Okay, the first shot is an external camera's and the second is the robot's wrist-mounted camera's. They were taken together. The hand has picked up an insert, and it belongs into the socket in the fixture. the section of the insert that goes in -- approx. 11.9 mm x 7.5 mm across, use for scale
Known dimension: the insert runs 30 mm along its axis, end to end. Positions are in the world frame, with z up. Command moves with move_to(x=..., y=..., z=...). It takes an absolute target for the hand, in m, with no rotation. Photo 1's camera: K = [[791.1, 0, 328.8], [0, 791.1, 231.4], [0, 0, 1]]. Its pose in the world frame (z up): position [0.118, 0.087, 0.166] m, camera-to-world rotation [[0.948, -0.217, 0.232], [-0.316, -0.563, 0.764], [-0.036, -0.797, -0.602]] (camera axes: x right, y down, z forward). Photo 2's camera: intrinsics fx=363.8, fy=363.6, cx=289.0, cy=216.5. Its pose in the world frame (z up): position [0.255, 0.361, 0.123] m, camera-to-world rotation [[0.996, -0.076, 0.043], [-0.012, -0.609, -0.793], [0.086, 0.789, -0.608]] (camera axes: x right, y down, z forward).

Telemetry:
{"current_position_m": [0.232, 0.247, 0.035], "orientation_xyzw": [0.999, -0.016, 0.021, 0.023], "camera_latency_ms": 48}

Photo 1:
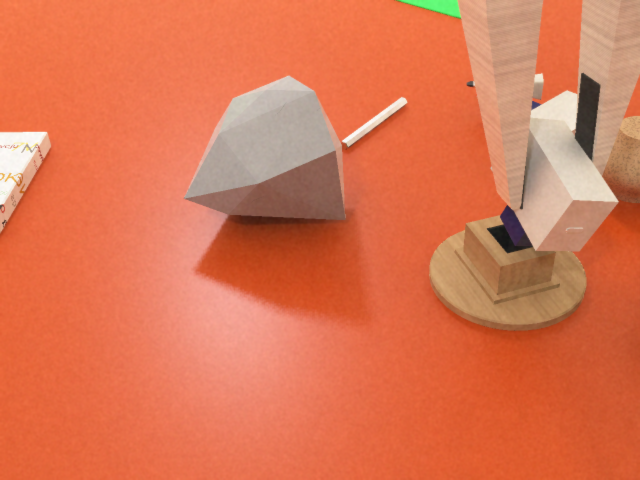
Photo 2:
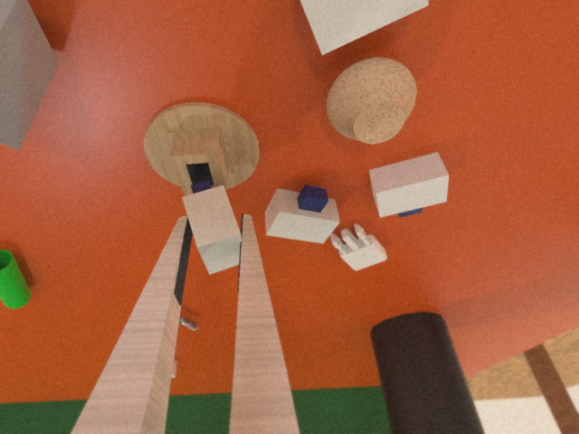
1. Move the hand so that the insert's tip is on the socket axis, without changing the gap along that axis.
move_to(x=0.232, y=0.251, z=0.035)
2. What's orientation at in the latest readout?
[0.999, -0.016, 0.021, 0.023]
